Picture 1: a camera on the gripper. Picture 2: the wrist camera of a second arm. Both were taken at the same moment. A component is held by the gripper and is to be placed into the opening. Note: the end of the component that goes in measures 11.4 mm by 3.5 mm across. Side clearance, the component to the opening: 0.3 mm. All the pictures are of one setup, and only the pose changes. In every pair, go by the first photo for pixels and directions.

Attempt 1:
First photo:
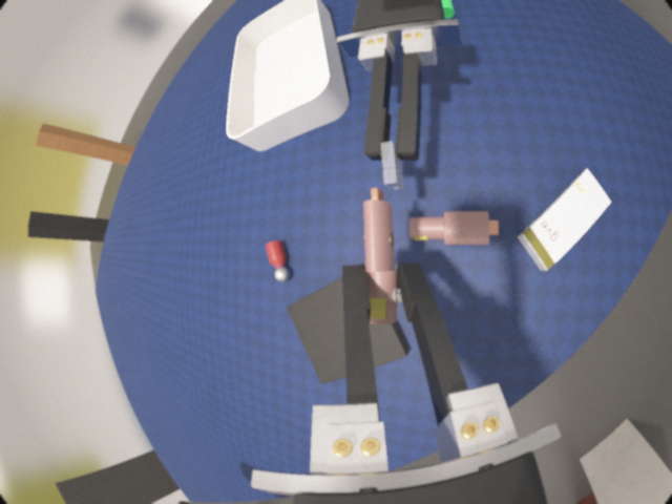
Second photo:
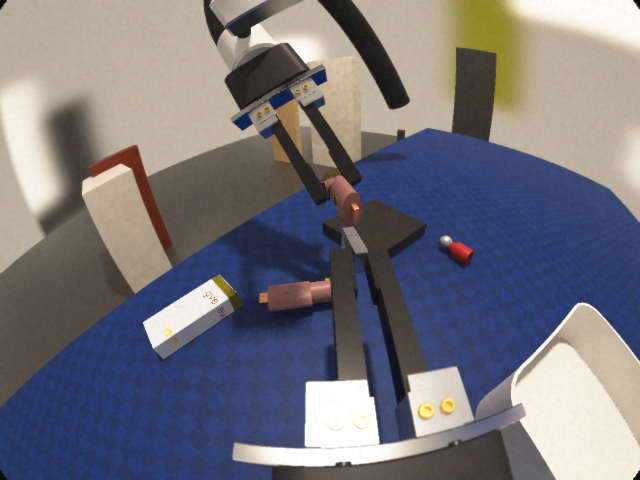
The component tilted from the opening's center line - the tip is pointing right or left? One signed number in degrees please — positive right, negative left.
0

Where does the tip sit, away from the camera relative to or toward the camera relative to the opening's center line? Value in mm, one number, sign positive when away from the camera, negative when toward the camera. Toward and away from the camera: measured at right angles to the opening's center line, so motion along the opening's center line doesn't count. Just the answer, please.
-10.1

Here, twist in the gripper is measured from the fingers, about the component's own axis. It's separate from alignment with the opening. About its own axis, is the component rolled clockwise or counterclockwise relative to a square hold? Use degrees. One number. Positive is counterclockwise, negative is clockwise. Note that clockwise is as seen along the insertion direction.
28

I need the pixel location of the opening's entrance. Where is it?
(394, 186)

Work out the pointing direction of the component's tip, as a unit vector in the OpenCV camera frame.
[-0.03, -1.00, 0.01]

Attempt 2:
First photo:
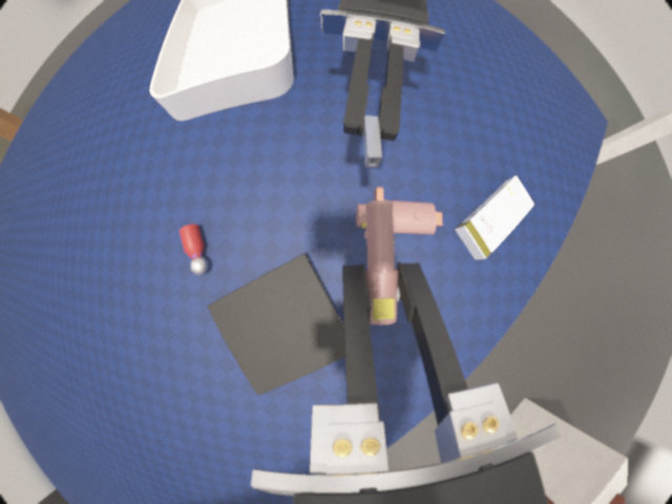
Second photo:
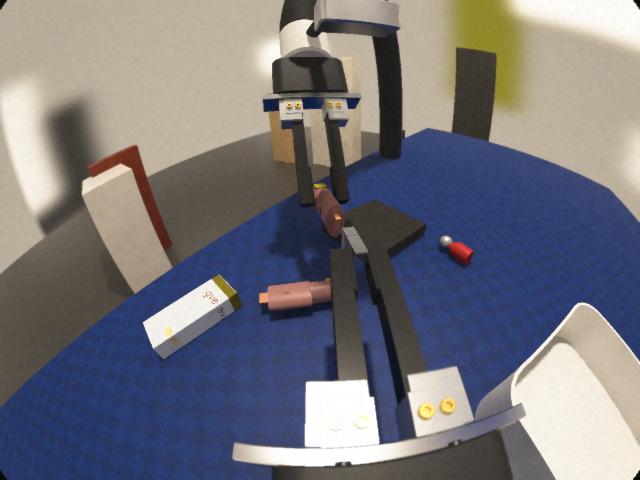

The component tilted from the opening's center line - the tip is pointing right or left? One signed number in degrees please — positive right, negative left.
1

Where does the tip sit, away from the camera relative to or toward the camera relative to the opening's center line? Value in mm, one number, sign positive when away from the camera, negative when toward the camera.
1.0

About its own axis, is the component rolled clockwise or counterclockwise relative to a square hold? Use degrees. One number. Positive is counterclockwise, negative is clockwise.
0

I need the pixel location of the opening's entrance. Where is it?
(373, 162)

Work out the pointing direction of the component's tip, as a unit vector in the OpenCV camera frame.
[-0.03, -1.00, -0.02]

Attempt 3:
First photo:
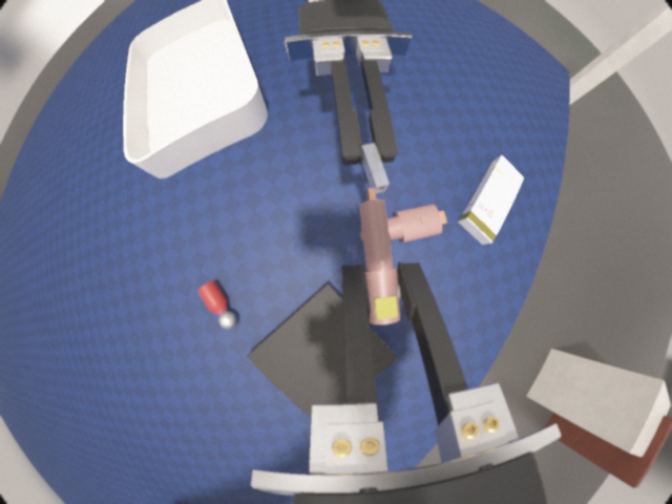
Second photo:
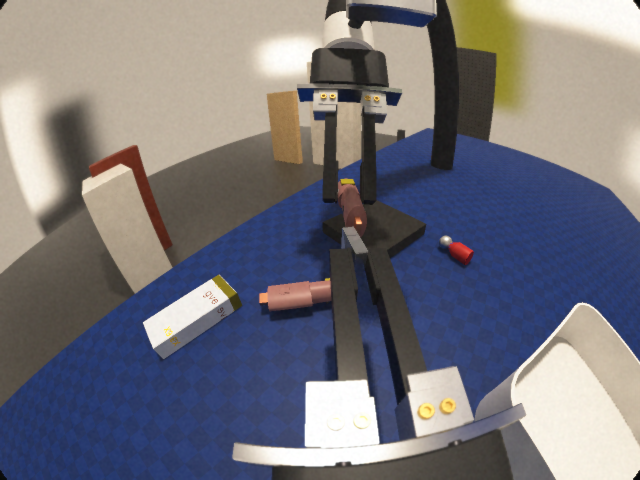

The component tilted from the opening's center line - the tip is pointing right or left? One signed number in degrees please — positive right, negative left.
10

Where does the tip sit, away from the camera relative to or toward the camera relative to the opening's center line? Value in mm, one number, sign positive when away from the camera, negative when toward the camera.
-5.8

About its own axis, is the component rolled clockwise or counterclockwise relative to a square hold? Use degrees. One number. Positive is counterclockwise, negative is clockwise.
0

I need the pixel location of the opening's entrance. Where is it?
(380, 189)

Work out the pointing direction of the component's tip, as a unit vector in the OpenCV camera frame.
[-0.11, -0.99, 0.05]

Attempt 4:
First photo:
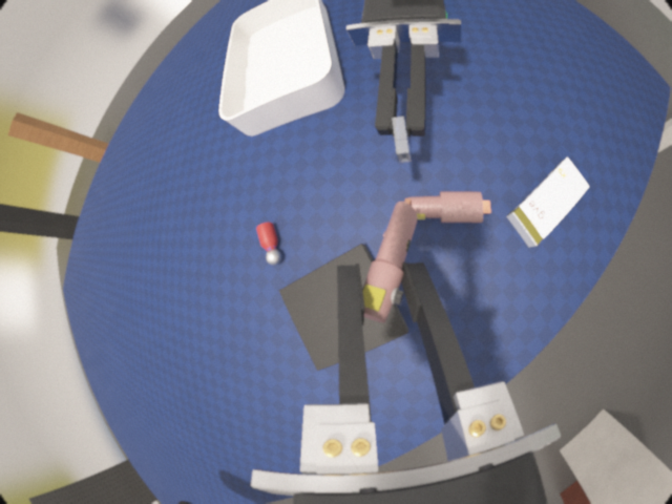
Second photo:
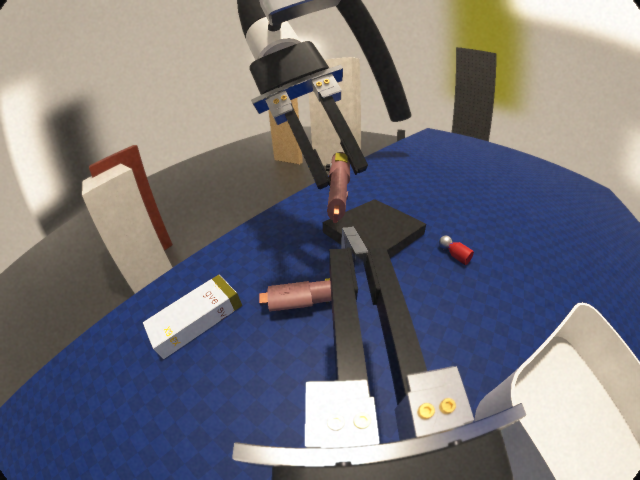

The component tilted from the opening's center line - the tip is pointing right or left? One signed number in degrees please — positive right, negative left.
18

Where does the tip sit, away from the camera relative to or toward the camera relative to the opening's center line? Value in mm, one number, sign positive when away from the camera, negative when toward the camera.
2.4

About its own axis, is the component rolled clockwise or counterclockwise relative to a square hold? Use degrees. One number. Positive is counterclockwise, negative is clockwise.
20

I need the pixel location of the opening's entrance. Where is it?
(404, 157)

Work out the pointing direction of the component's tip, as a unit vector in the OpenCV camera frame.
[0.38, -0.88, 0.29]

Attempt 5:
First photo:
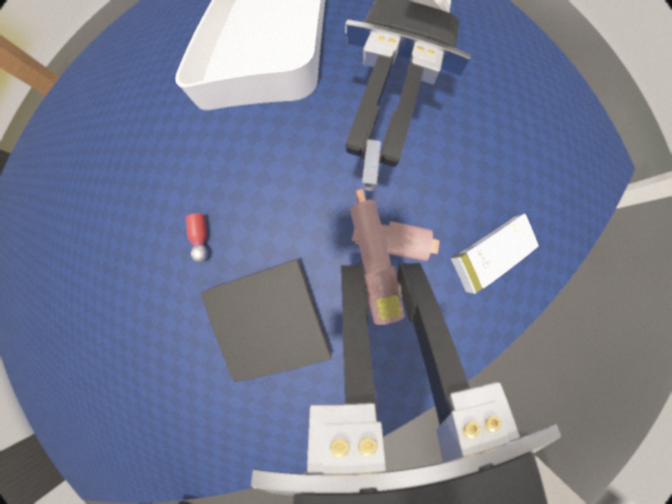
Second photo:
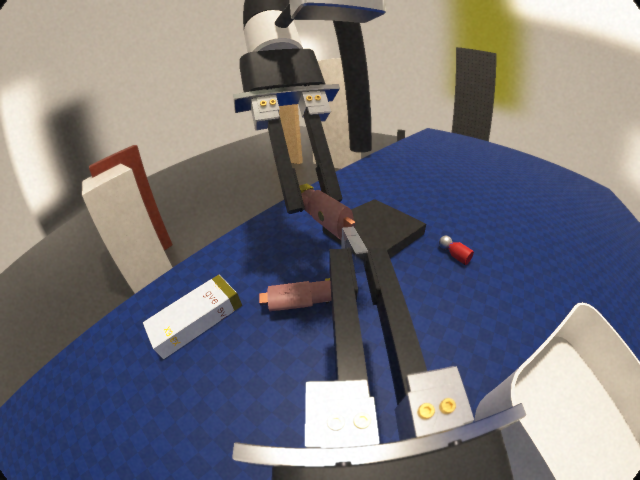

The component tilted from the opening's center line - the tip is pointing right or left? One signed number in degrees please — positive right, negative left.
-21

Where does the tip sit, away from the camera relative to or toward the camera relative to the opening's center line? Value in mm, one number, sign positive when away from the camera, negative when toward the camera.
-2.3

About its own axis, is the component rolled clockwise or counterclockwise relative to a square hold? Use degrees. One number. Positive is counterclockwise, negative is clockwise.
0

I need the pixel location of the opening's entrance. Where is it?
(368, 187)

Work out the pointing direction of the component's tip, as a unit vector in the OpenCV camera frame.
[-0.23, -0.97, 0.04]
